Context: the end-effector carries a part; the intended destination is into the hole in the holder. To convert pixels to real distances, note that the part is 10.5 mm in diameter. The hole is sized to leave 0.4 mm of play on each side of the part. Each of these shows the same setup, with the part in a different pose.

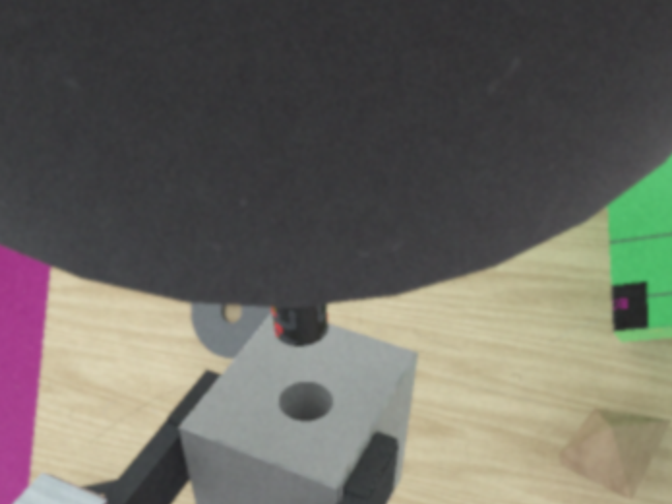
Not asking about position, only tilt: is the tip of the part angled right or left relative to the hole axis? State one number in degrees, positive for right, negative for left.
+4.1
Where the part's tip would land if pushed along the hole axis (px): [303, 386]

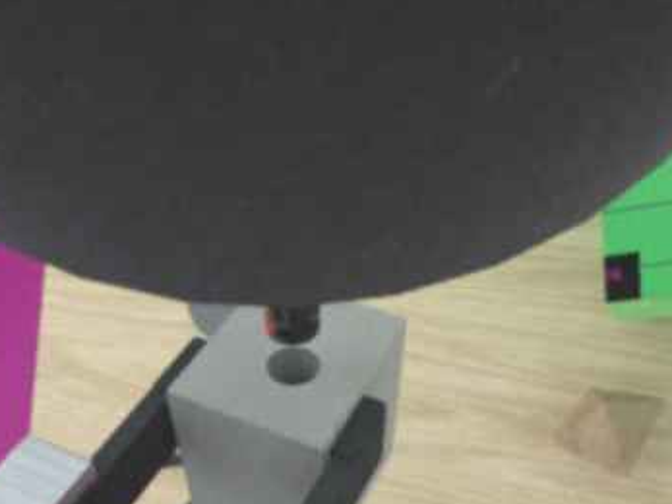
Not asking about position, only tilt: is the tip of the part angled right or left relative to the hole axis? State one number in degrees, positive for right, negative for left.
+0.4
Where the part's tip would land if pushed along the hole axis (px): [294, 366]
